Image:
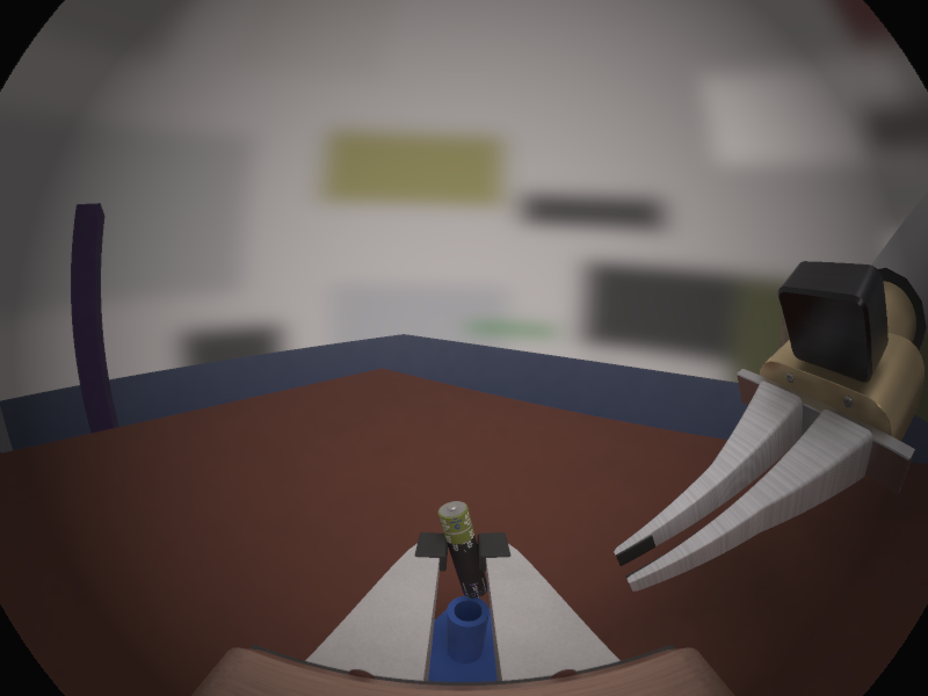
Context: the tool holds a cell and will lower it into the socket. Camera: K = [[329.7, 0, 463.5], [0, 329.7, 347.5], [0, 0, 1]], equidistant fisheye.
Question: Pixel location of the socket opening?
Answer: (468, 610)

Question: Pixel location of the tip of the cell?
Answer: (475, 589)

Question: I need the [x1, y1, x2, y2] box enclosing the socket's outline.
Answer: [453, 600, 482, 621]

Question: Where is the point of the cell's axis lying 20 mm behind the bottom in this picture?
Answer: (466, 557)

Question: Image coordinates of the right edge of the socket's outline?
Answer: (482, 611)

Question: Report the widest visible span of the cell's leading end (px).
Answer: 25

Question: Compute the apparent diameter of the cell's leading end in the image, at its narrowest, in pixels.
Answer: 17

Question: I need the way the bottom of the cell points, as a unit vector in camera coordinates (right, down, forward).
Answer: [0.20, 0.97, 0.11]

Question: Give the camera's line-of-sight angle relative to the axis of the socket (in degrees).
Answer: 34

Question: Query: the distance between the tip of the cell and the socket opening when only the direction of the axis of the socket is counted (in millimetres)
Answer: 3.2

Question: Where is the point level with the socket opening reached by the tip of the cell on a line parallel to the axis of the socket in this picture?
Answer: (475, 594)

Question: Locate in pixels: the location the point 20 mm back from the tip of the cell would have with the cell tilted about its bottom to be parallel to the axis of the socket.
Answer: (478, 558)

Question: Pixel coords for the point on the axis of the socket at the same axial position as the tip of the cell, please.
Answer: (468, 606)

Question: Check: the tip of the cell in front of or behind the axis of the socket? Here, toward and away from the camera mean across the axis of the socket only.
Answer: Behind

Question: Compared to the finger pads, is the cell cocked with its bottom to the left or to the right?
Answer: Right

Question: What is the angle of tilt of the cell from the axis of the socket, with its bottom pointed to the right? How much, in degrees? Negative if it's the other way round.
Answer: 13

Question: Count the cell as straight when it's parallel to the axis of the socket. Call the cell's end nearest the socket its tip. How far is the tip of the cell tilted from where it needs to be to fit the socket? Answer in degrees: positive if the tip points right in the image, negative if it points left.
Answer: +13°

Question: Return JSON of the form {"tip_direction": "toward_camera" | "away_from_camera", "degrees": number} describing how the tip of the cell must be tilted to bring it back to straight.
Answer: {"tip_direction": "away_from_camera", "degrees": 2}

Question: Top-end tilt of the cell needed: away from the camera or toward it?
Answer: The top end needs tilting 2° toward the camera.
